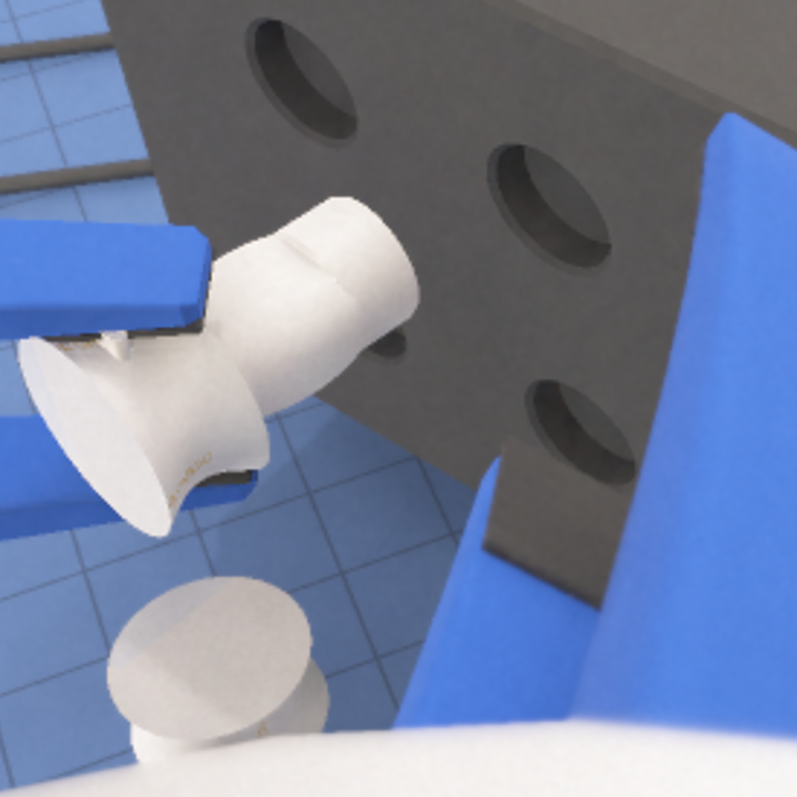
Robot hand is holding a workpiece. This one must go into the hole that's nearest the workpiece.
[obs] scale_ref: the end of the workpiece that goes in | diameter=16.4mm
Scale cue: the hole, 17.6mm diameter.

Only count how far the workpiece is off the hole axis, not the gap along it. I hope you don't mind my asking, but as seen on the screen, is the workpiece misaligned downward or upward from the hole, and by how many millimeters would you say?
Upward, 9.0 mm
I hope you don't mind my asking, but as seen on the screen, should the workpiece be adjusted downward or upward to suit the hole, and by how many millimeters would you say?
Downward, 9.0 mm
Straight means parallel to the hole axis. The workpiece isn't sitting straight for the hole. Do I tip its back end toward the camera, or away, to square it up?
Toward
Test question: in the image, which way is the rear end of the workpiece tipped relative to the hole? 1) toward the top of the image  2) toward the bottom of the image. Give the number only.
1
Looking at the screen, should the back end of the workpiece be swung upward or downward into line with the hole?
downward
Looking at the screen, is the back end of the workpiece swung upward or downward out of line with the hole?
upward
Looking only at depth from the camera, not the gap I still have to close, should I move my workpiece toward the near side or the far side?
Toward the near side.
